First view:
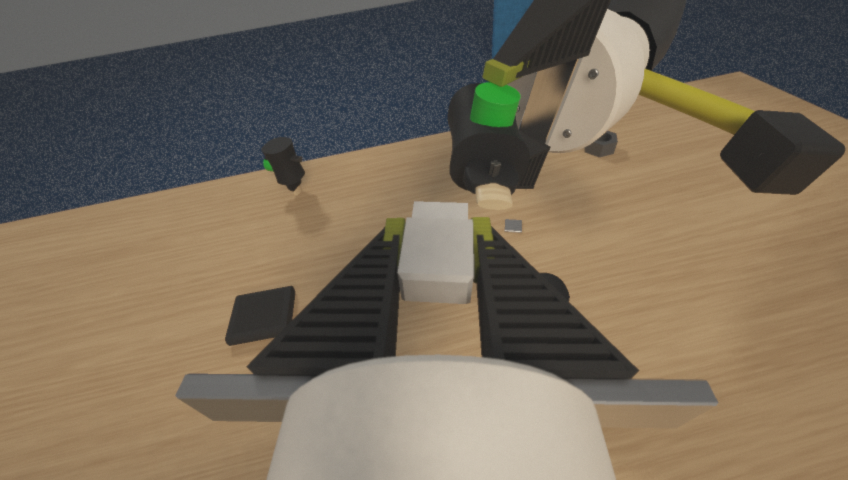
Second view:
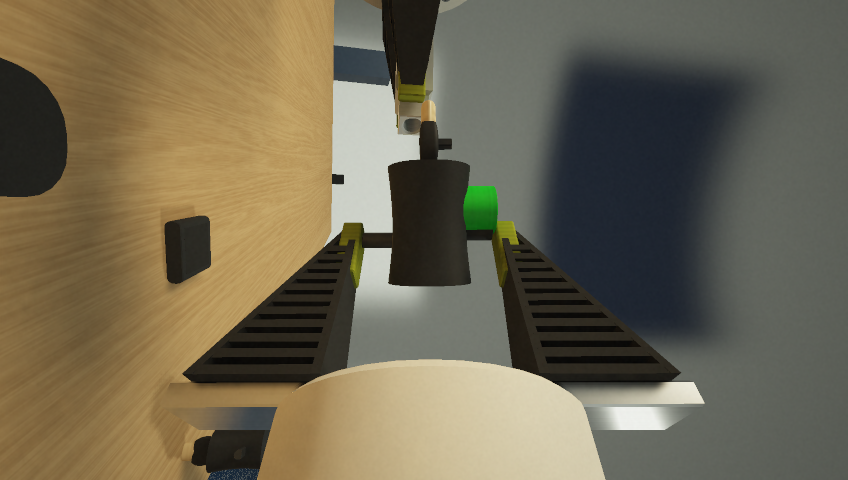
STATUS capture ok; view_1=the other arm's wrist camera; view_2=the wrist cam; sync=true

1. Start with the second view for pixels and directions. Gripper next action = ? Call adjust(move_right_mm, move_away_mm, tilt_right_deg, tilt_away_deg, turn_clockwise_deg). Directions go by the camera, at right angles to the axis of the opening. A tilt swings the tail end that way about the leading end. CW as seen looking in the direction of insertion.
adjust(-6.4, 19.7, -1, -3, 6)
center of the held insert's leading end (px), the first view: (494, 204)
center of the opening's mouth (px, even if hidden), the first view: (440, 213)
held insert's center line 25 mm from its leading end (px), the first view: (488, 163)
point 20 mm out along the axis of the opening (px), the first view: (443, 181)
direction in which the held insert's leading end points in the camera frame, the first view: [-0.03, 0.75, -0.66]
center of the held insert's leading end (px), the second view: (428, 107)
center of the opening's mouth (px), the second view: (412, 126)
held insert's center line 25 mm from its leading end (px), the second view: (428, 173)
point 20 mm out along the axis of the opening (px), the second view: (411, 171)
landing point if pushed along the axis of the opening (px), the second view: (428, 106)
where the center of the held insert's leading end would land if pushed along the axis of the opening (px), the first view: (494, 205)

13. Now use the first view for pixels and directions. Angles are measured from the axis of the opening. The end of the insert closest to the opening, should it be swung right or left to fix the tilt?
It should be swung left.
